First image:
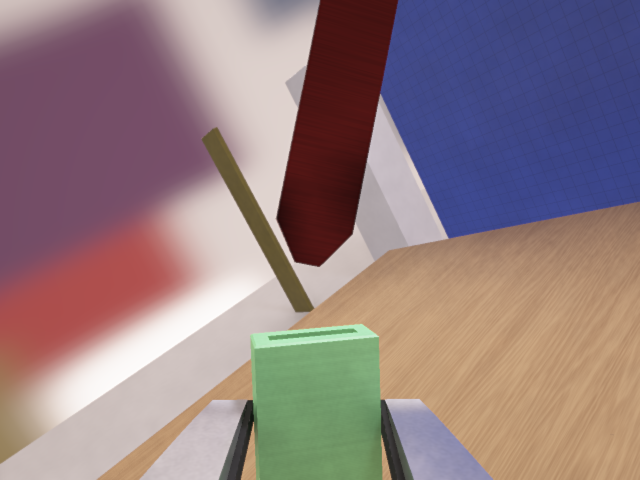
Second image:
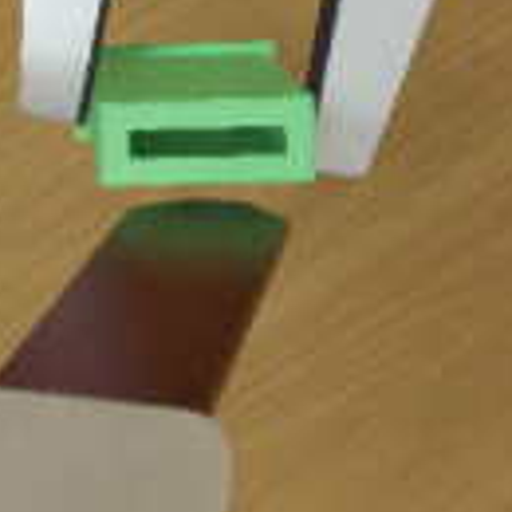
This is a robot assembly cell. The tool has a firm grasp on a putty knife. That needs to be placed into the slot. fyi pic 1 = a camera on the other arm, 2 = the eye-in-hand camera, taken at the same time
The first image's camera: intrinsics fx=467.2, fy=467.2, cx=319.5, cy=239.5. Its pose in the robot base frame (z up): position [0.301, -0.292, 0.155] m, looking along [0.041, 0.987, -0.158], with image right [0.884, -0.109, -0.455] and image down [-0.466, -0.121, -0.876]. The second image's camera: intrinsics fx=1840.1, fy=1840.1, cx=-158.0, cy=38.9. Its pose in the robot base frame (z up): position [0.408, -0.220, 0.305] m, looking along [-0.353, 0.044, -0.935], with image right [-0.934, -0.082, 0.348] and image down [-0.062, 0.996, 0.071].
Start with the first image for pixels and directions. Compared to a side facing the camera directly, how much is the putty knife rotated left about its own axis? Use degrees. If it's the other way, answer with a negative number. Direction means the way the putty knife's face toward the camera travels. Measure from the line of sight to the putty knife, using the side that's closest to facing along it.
-9.0
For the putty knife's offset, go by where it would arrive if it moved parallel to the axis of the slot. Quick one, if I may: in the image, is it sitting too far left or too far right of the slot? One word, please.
left
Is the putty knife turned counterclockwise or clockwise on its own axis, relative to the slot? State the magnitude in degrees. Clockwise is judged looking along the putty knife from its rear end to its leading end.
clockwise, 3.0°
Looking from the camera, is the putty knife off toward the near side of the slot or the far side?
Far side
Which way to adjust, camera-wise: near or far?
Near.
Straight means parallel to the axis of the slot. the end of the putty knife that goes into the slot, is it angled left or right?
left
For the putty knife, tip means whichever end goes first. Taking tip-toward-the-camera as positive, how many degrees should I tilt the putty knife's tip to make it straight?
-5.1 degrees
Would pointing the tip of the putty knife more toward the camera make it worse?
Yes
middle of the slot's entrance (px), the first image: (313, 334)
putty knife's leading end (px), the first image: (306, 264)
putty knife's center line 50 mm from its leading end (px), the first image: (353, 30)
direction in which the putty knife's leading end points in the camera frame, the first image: [-0.19, 0.98, -0.04]
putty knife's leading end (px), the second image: (219, 203)
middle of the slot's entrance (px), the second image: (207, 142)
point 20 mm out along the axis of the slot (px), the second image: (226, 173)
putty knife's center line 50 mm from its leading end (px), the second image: (132, 345)
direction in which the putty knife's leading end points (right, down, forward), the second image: [0.33, -0.15, 0.93]
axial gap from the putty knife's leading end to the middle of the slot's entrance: 13 mm
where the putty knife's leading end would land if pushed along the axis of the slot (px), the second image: (207, 181)
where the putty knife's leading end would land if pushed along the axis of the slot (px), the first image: (309, 328)
